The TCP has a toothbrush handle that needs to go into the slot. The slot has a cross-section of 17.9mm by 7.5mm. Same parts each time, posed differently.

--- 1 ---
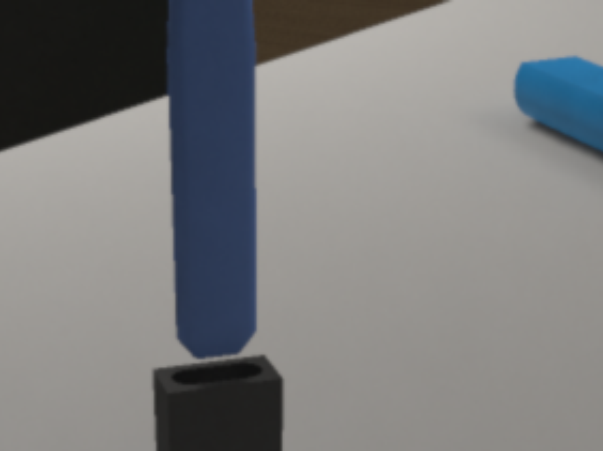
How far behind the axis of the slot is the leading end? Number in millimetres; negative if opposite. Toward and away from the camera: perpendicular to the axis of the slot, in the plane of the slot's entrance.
0.0

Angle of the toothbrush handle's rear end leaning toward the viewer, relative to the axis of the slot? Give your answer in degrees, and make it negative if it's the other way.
0.0

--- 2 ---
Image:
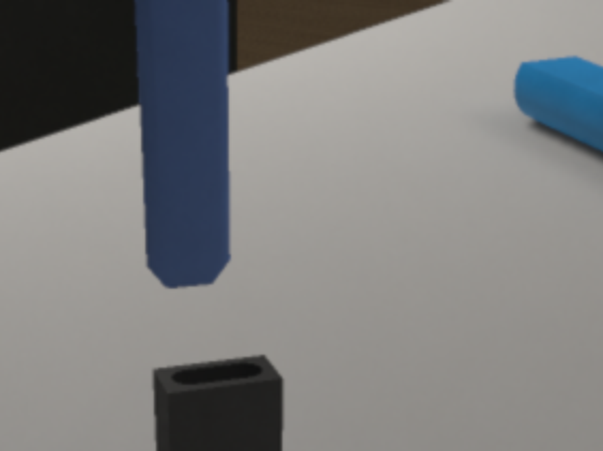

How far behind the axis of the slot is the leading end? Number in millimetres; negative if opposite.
-3.8

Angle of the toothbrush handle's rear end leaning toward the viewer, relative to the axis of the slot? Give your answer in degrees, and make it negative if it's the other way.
0.0

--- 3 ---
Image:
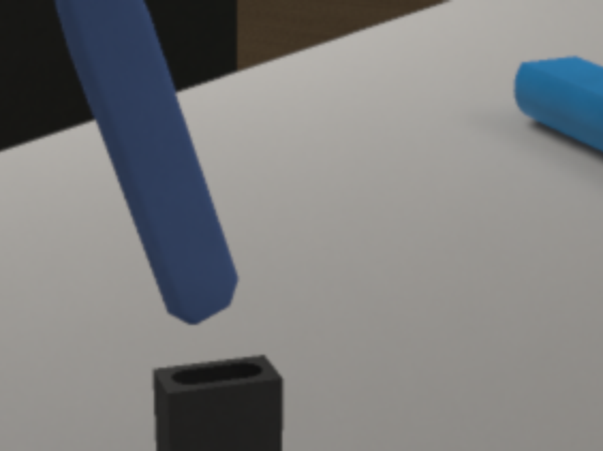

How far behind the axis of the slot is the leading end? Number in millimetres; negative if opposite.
5.6

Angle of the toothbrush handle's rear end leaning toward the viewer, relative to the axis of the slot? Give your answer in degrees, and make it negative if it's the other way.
5.1

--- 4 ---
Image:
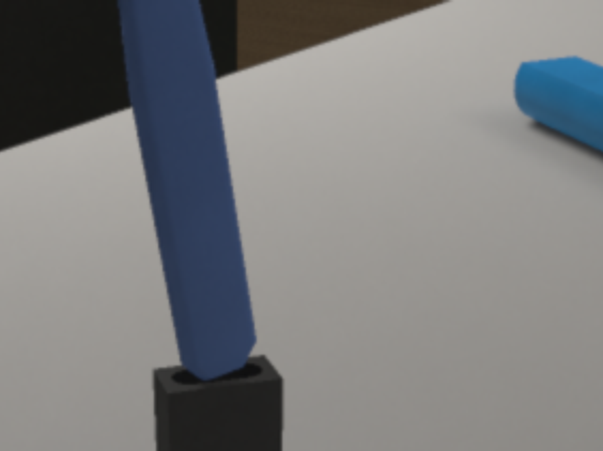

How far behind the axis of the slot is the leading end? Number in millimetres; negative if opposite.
-3.3

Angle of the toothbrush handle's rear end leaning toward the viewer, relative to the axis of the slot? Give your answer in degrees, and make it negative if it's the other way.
4.7

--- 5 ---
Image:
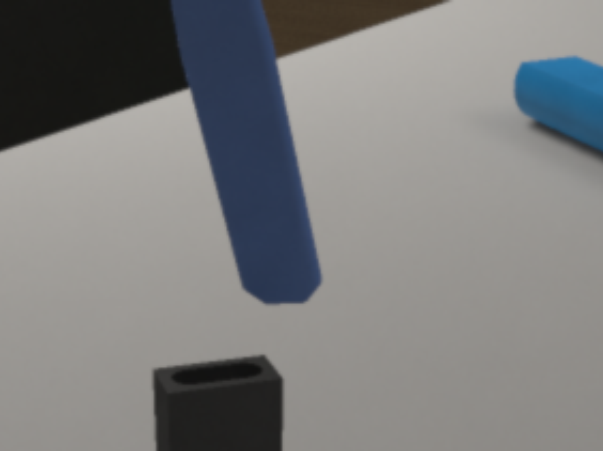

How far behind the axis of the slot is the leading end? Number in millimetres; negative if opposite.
5.7

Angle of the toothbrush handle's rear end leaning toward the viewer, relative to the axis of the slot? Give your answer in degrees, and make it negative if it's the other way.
21.3

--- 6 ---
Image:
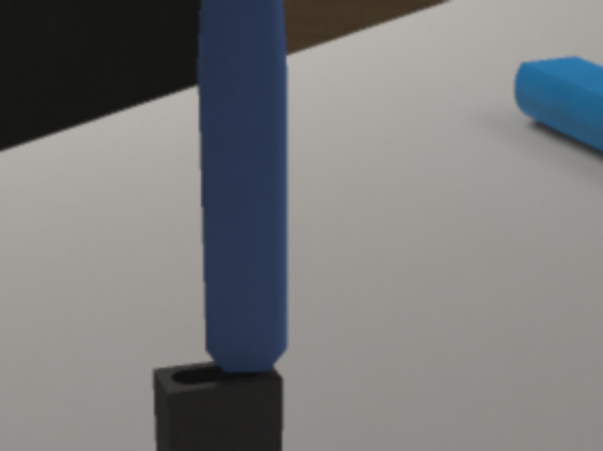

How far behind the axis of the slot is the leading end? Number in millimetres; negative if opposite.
0.5

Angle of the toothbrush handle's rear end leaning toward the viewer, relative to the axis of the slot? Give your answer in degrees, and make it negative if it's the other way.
-0.5

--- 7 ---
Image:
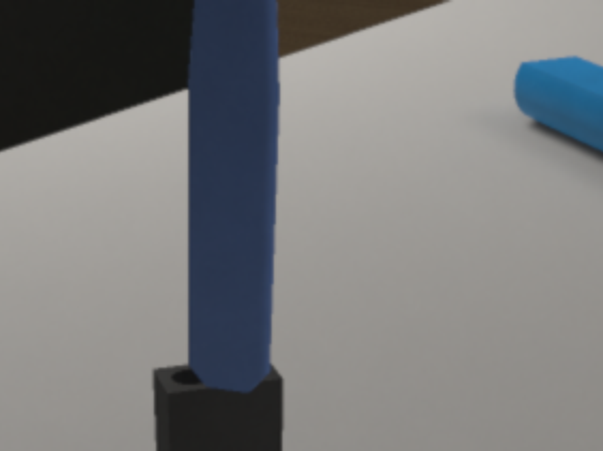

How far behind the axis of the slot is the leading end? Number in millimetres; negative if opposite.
-8.8

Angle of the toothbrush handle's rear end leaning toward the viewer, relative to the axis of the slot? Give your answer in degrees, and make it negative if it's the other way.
5.5

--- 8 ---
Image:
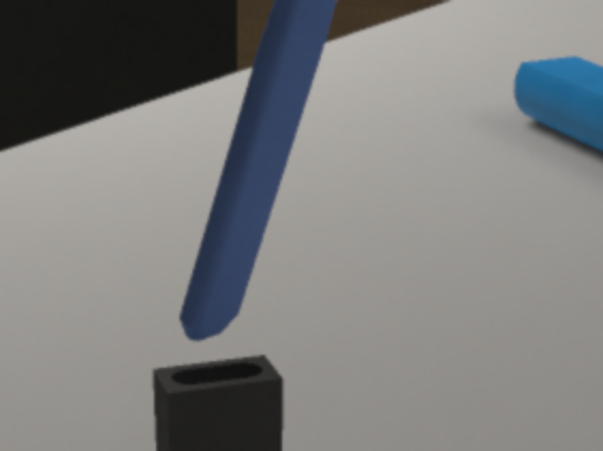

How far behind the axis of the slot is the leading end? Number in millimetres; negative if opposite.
-0.2

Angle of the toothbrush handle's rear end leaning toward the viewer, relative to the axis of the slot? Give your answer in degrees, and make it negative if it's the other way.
6.0
